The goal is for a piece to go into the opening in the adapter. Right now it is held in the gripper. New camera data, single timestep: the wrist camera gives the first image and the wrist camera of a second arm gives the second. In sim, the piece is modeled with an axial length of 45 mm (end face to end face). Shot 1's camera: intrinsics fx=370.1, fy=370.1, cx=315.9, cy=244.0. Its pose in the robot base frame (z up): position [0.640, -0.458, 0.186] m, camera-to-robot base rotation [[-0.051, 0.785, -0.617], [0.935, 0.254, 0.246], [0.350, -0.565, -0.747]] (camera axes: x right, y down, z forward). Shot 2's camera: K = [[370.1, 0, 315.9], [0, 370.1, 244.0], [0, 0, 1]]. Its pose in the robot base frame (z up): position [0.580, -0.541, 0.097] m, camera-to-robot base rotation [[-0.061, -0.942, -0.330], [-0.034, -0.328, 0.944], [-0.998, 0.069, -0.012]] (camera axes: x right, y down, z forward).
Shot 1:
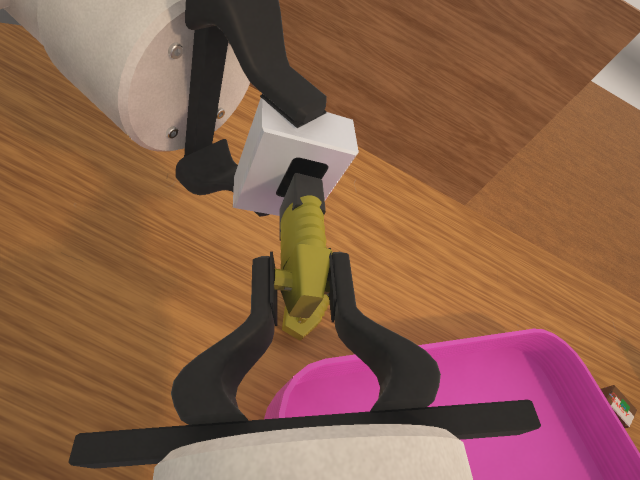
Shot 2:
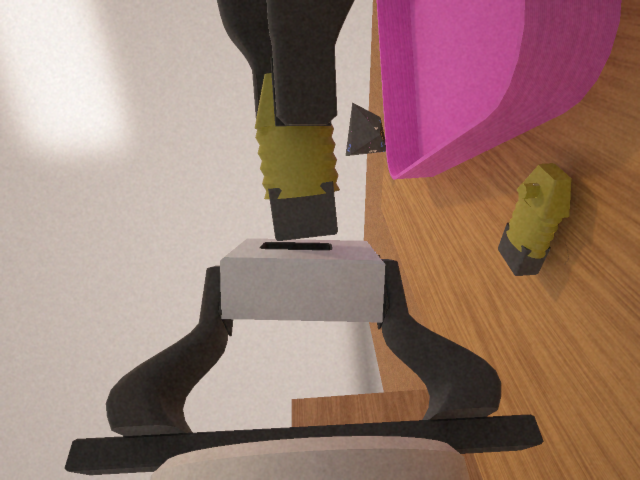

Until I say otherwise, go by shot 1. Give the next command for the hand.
Swing the piece's rear end 8° away from the viewer, pivoting on its tip. Move the piece 2.9 mm toward the viewer. Then slide it straight in.
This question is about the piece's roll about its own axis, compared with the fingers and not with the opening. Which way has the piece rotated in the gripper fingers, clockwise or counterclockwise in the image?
Clockwise
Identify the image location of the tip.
(300, 194)
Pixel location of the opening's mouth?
(301, 180)
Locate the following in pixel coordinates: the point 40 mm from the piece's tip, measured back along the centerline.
(304, 292)
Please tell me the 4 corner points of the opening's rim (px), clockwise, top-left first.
(294, 157), (328, 165), (306, 200), (275, 194)
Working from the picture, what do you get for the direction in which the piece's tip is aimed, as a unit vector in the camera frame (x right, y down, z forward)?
[-0.06, -0.78, 0.62]
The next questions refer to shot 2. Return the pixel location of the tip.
(307, 234)
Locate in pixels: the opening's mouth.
(296, 245)
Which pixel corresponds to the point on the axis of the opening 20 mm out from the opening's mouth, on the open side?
(297, 177)
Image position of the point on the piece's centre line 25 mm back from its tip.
(296, 148)
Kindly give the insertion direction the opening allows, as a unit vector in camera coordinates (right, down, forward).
[-0.02, 0.98, 0.17]
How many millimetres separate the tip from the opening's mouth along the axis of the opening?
3.4 mm
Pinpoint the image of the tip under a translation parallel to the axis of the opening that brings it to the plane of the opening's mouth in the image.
(306, 245)
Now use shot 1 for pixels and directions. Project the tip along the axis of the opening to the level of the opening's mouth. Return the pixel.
(299, 186)
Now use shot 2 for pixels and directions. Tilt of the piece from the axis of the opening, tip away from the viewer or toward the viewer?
away
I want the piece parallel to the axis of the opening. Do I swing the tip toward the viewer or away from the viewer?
toward
